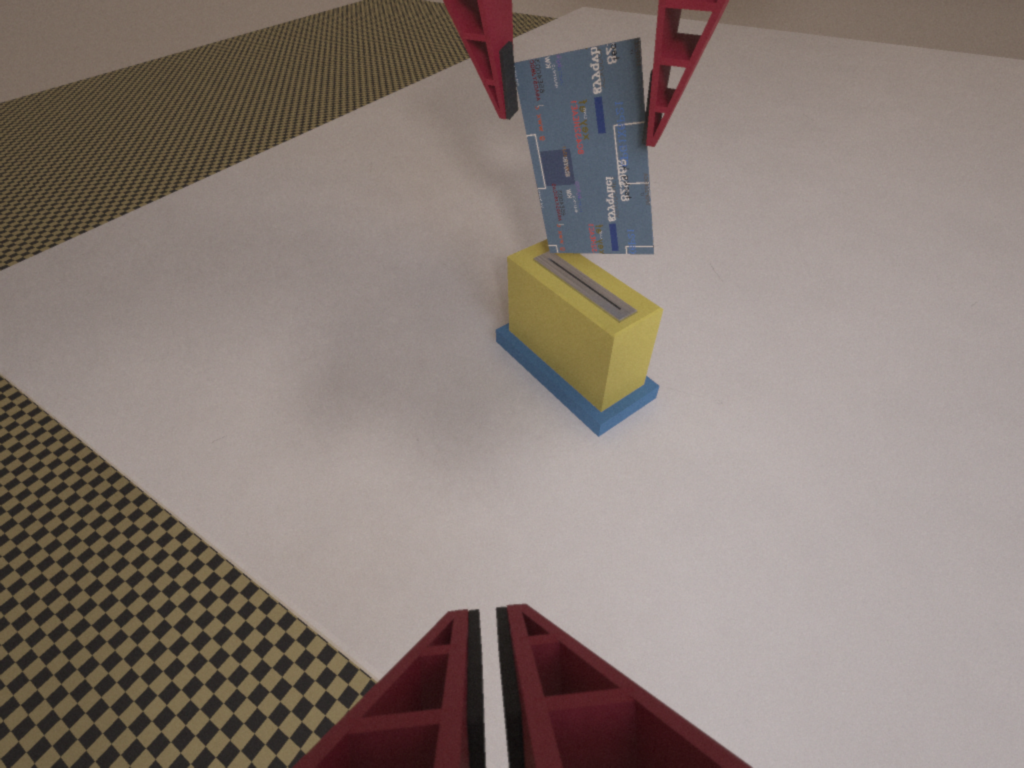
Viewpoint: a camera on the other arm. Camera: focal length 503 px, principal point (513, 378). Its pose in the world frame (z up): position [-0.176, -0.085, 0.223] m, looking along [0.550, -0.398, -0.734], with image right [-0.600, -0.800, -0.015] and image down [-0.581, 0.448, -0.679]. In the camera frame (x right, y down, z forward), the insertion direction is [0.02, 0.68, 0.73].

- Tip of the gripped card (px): (599, 253)
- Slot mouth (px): (582, 282)
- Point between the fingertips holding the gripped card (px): (576, 126)
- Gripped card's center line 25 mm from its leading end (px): (592, 203)
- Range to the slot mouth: 26.3 cm
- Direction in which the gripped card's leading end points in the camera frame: [0.23, 0.76, 0.60]
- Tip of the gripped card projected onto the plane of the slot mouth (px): (596, 278)
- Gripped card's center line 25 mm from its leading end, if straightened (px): (605, 206)

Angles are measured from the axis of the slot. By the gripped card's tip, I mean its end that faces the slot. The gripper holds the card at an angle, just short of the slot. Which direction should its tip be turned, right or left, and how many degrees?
Left, 14 degrees

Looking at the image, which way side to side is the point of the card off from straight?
Right

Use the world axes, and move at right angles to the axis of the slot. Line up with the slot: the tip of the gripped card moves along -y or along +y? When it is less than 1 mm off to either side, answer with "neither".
+y

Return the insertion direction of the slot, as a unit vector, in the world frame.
[0.00, 0.00, -1.00]

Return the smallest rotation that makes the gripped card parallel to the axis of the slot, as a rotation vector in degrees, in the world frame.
[5, -14, 0]

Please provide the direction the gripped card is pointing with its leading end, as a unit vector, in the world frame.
[-0.25, -0.08, -0.97]

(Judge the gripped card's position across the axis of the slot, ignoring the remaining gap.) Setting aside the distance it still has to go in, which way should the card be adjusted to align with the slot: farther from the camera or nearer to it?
Nearer

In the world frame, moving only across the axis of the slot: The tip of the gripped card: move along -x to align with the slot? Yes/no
No

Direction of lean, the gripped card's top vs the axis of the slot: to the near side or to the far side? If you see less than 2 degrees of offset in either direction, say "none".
Far side

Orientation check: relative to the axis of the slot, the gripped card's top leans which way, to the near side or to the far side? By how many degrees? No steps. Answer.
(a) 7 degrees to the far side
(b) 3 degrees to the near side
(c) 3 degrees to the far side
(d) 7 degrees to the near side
a

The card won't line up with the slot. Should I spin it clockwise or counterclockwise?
Spin it 26° clockwise.

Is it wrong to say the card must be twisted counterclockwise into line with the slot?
Yes

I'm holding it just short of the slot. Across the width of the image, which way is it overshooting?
To the right.

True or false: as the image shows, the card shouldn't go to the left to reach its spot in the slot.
False
